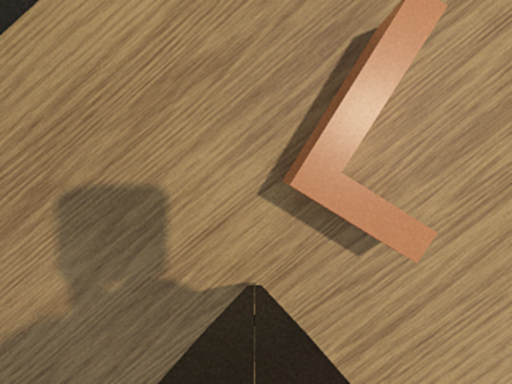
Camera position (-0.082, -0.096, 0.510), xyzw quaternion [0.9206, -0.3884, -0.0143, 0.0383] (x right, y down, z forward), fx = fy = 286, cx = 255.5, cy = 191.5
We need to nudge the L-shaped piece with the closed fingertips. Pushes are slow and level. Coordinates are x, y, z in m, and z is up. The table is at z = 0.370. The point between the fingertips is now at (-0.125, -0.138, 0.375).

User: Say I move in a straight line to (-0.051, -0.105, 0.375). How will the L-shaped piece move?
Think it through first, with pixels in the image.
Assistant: The push goes from (254, 292) to (314, 134).
In the image, it goes mostly up.
The center of mass is at (356, 143). Projected to the push's height, it's at (348, 145).
The push's line passes left of the center of mass.
Pushing up, left of the center of mass, turns it clockwise.
Answer: It slides, and turns clockwise by about 20° (seen from above).

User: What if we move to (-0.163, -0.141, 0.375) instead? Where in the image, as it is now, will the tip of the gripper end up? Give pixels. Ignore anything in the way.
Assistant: (206, 350)

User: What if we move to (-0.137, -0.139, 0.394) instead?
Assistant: (236, 334)
